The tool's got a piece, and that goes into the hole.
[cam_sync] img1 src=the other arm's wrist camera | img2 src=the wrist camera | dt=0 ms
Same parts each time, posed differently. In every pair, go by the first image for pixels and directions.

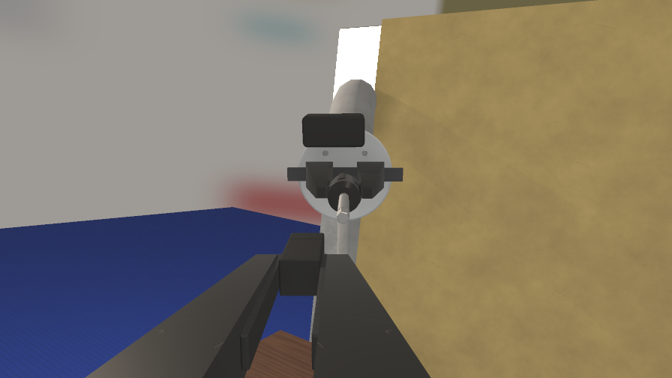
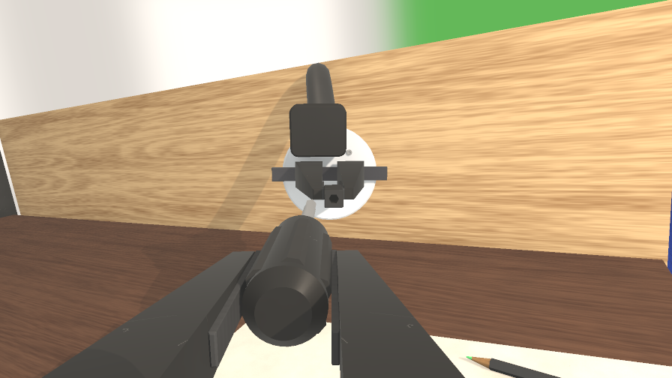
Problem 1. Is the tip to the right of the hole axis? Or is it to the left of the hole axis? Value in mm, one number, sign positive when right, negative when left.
10.4
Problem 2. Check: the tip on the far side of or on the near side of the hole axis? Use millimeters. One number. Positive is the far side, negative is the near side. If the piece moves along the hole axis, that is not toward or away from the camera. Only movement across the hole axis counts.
-3.4
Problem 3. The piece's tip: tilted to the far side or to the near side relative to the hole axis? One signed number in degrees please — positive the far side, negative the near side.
-2
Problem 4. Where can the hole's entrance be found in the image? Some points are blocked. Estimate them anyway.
[307, 247]

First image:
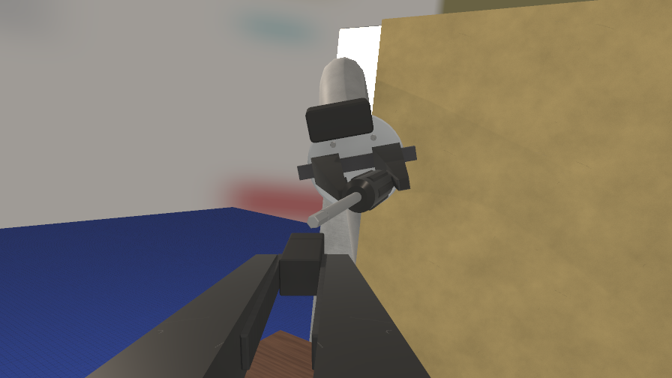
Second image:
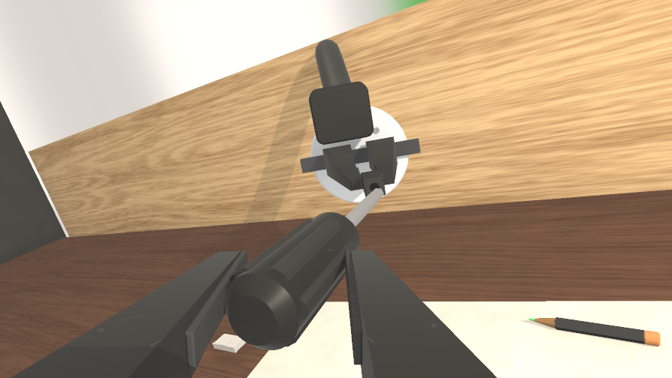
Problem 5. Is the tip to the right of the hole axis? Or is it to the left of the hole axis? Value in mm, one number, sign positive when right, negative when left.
-0.6
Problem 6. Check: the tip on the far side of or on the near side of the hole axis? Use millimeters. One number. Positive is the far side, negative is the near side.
-1.9
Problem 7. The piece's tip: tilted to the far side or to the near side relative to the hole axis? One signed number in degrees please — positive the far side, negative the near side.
5
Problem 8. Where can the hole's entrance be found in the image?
[307, 247]

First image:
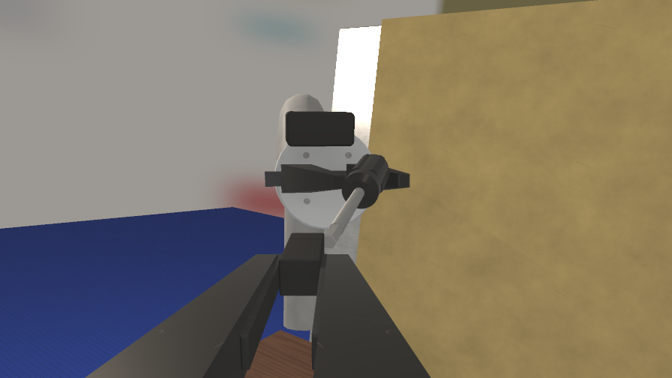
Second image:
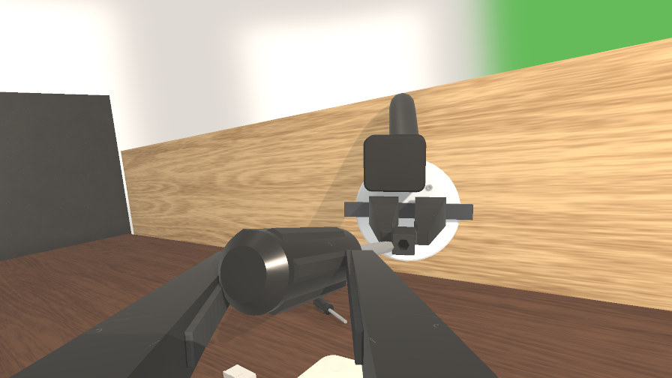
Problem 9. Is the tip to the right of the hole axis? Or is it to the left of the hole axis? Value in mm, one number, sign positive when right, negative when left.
5.9
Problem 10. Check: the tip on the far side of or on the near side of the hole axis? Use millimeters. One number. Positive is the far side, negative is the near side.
-1.2
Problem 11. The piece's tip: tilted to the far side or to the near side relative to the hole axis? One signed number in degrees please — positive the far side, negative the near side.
10
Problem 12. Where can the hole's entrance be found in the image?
[307, 247]

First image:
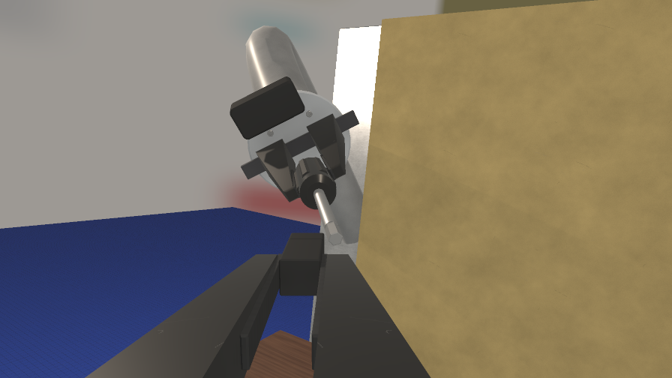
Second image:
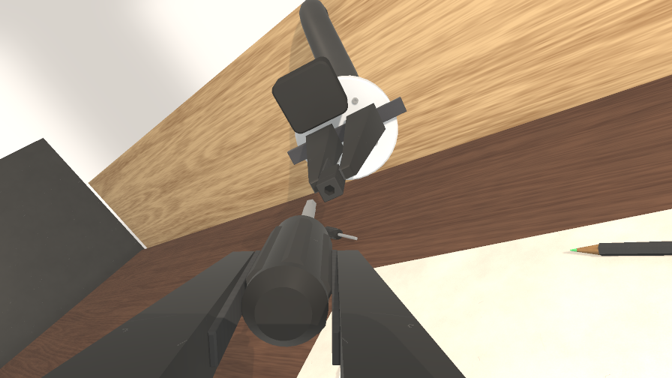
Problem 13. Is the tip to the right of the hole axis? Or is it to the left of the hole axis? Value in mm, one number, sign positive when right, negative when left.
8.1
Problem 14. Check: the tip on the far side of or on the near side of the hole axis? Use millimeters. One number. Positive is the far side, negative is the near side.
-1.2
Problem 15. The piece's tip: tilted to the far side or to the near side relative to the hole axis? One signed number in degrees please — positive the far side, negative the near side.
5
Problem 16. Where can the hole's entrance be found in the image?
[307, 247]

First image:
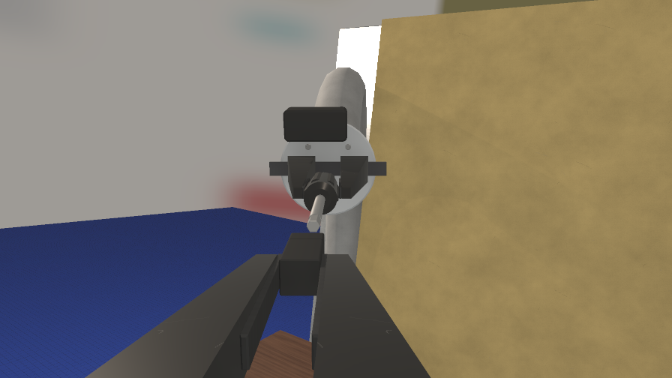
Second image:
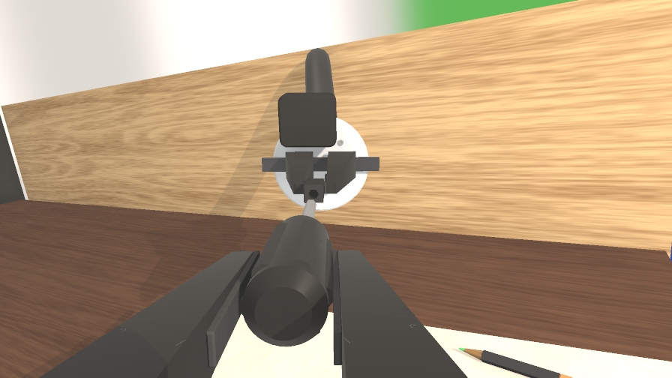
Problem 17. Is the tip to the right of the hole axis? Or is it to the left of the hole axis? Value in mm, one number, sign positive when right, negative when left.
0.0
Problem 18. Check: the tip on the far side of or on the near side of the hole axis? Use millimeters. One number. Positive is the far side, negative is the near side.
0.0
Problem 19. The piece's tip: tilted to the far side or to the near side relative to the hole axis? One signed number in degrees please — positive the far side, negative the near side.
0
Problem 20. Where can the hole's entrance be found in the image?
[307, 247]

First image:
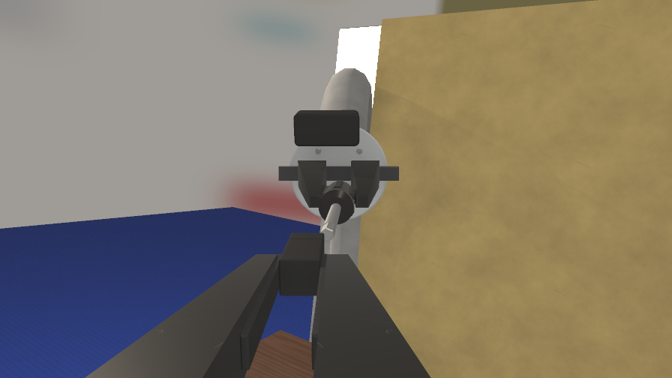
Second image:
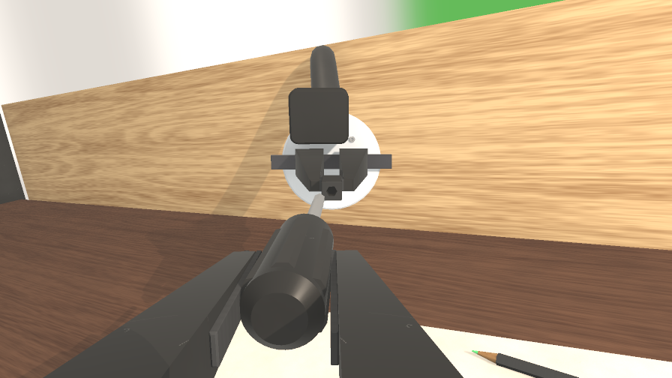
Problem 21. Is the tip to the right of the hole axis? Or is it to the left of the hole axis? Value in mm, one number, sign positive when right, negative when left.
5.3
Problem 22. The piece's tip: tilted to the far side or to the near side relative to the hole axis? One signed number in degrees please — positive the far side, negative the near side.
-2
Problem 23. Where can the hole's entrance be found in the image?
[307, 247]
